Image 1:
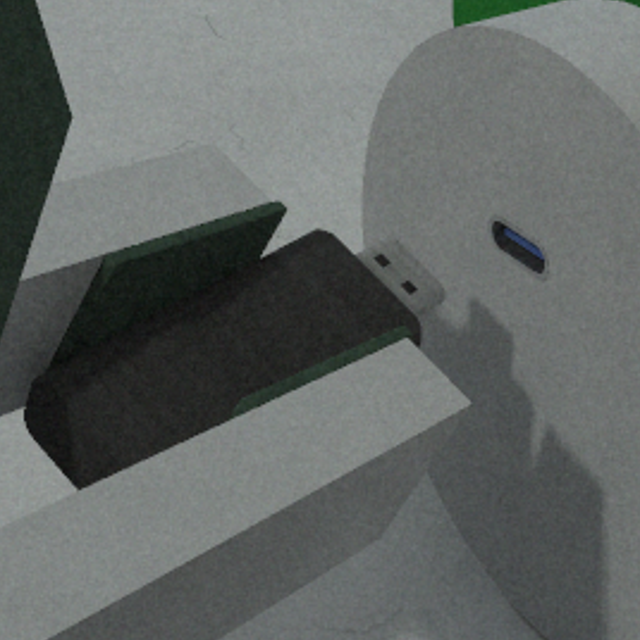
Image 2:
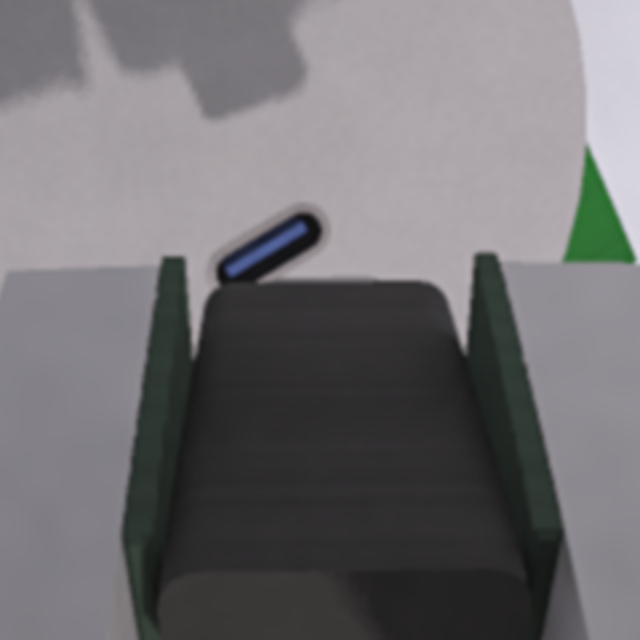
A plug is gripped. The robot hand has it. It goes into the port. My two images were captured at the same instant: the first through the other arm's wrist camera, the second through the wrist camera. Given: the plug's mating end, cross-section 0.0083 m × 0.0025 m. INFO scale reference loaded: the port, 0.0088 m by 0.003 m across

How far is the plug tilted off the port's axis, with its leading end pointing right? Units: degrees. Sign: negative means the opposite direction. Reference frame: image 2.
14
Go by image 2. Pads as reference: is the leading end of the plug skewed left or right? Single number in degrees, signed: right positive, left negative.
0
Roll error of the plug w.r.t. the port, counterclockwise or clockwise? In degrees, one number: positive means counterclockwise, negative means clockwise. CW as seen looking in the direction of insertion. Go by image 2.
-27
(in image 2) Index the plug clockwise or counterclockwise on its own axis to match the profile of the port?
counterclockwise
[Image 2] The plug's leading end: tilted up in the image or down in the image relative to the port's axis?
up
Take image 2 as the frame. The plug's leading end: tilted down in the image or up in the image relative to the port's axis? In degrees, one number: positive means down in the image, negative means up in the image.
-7
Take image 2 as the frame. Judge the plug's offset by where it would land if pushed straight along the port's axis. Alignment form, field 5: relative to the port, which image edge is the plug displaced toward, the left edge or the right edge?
Right edge
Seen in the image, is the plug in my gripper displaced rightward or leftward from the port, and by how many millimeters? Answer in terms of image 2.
Rightward, 1 mm
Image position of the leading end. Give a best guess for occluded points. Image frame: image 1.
(416, 268)
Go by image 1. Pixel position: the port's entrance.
(518, 247)
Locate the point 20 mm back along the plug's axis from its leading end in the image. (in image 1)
(254, 362)
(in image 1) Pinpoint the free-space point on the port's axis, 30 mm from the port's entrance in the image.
(233, 345)
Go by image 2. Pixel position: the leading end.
(323, 293)
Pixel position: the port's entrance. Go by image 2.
(269, 251)
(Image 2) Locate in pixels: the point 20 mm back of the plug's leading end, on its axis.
(332, 437)
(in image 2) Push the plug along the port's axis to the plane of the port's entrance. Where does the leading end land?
(284, 257)
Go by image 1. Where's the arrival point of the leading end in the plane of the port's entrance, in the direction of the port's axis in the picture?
(513, 235)
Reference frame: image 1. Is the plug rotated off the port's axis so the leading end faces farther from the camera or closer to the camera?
farther
